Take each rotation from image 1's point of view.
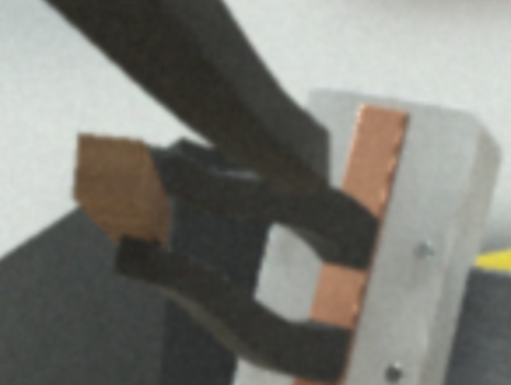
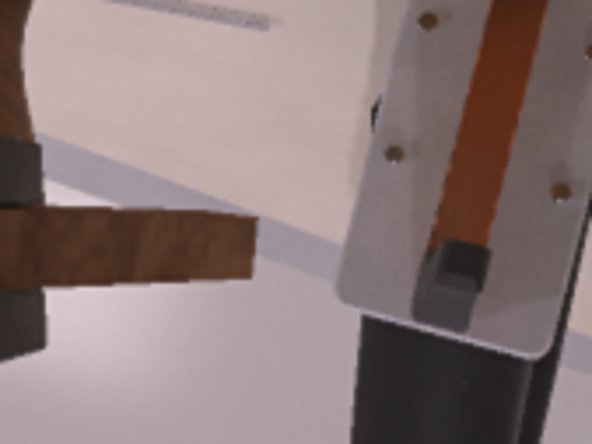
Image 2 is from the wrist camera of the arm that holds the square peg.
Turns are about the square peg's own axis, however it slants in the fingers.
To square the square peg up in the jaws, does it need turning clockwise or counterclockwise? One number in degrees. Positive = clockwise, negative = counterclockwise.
8

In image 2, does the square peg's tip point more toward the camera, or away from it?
away

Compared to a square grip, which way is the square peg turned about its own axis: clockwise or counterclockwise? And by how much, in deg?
counterclockwise, 8°
